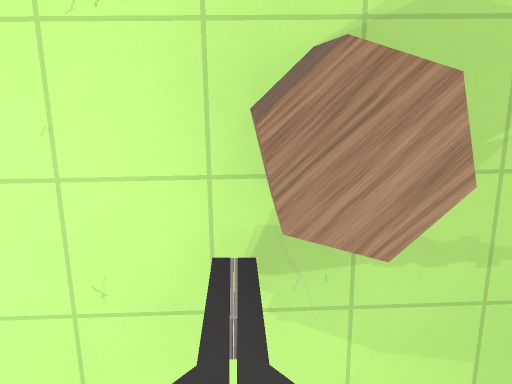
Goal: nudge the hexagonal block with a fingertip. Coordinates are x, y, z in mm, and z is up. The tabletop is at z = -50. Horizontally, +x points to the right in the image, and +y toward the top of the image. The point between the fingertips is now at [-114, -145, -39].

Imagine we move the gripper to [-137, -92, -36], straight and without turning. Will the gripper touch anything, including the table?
No
